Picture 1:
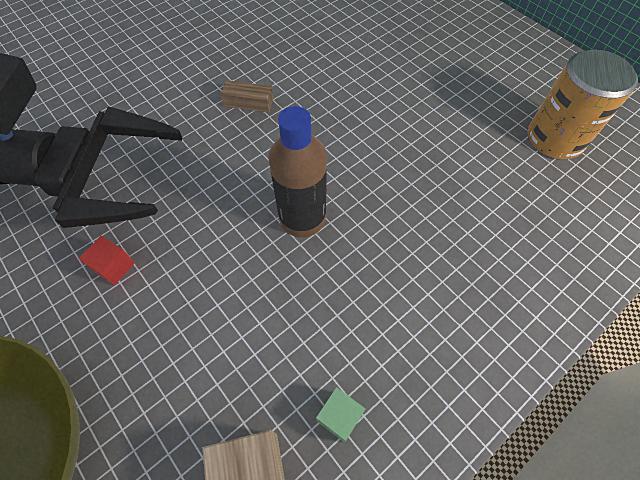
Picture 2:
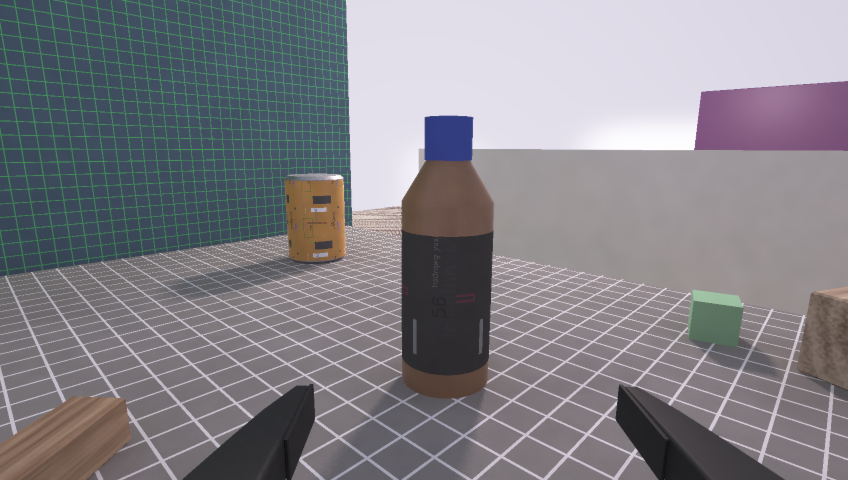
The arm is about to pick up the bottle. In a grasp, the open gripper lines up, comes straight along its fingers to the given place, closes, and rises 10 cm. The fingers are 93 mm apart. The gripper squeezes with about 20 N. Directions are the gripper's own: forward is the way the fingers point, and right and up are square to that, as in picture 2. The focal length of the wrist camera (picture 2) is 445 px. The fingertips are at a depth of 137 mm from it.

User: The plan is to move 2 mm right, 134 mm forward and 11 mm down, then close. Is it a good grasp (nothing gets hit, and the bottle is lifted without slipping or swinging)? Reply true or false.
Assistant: true

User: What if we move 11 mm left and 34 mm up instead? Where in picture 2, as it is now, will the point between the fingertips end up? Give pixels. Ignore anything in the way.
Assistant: (431, 296)

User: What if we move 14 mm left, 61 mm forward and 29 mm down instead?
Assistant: (420, 384)
